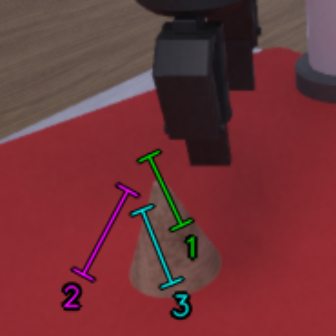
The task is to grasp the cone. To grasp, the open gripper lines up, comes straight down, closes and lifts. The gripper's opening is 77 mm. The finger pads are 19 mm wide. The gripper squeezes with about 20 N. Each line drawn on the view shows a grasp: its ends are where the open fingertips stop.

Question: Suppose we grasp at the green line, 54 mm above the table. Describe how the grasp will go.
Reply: It's held firmly, and lifts cleanly.
